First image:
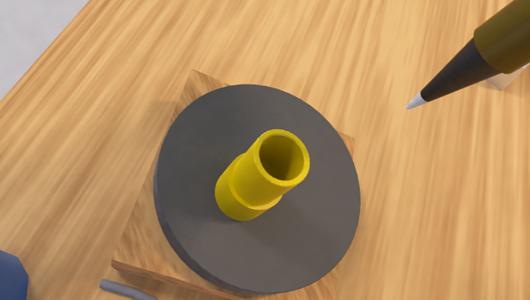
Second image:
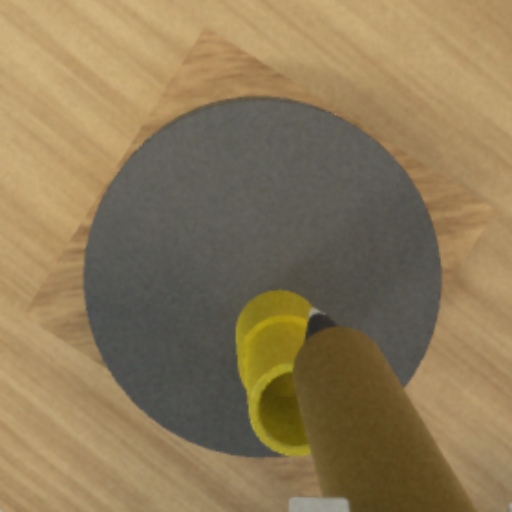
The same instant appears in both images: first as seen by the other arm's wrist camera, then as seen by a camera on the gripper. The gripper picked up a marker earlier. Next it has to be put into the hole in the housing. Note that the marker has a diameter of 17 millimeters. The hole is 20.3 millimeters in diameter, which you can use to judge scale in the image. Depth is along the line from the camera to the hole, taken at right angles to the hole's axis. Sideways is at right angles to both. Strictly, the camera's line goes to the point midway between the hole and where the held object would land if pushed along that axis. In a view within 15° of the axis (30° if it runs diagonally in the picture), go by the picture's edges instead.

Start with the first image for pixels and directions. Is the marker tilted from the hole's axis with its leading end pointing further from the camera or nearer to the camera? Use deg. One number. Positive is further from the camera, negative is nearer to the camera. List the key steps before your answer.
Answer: If it were straight, the marker would be seen about 51° from end-on
It's seen about 53° from end-on
Its tail end leans 53 - 51 = 2° further from the camera, so its leading end points nearer to the camera
Final answer: -2
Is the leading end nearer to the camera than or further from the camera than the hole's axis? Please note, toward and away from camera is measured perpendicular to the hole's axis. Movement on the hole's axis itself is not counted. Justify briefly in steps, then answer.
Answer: The first image: leading end at (407, 107), hole at (282, 156)
The second image: leading end at (313, 311), hole at (296, 409)
Let g be the gap along the axis, d the offset away from the first image's camera, and s the offset downward in the first image
s ≈ 14.6 mm
In the first image it looks 47.8 mm out along the axis: 0.54 g + 0.84 d - 0.07 s = 47.8
In the second image it looks -18.7 mm out along the axis: 0.43 g - 0.89 d - 0.14 s = -18.7
Solving: g = 35.0 mm, d = 35.6 mm
Final answer: Further
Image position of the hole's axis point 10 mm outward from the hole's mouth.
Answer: (292, 147)
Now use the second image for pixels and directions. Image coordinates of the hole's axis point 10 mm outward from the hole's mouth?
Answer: (300, 428)
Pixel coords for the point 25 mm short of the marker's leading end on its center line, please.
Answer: (330, 351)
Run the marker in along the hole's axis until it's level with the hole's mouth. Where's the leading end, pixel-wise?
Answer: (296, 267)
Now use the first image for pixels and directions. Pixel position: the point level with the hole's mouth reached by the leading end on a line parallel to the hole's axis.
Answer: (355, 143)
